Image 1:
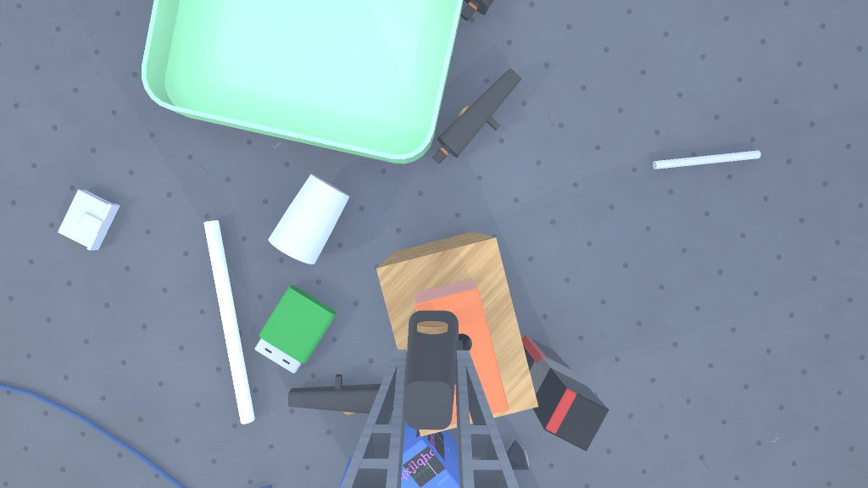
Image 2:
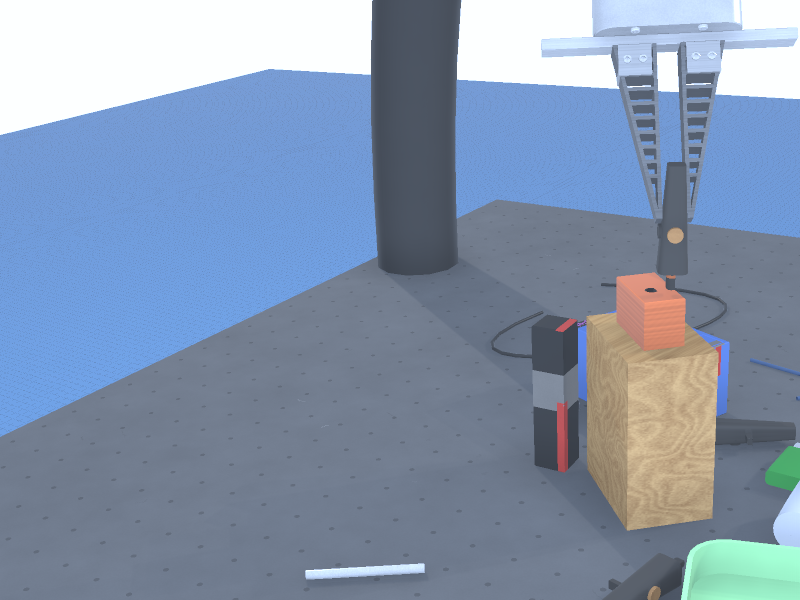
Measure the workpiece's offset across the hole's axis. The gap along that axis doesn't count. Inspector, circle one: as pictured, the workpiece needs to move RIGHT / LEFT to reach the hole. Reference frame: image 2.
Left
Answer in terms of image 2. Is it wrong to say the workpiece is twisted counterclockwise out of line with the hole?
Yes
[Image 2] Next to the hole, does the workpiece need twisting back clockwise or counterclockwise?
counterclockwise
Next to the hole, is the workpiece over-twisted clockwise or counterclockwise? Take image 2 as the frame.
clockwise
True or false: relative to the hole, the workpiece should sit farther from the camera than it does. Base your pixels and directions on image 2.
True
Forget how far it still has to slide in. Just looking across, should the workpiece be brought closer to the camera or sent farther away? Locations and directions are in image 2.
farther away
